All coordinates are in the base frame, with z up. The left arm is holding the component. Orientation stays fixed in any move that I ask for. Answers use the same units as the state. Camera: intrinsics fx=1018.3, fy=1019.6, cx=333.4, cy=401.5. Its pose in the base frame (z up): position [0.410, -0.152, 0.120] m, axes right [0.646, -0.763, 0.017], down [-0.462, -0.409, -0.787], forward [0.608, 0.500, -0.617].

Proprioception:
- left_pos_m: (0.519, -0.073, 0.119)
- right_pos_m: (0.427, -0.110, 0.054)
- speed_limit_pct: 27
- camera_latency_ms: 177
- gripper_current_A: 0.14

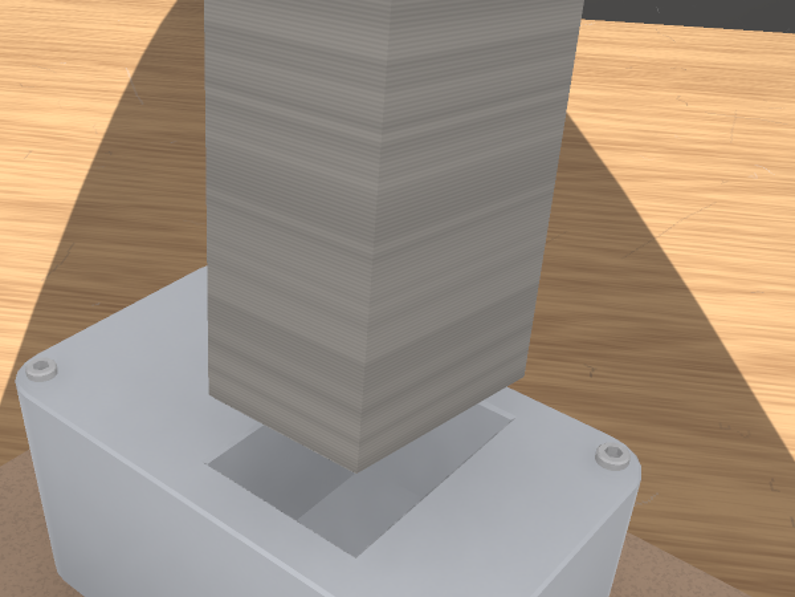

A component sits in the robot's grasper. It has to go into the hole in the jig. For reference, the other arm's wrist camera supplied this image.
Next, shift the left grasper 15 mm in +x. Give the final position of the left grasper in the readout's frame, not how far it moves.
(0.534, -0.073, 0.119)
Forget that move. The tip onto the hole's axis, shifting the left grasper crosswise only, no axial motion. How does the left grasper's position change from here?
(0.000, 0.001, 0.000)
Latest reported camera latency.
177 ms
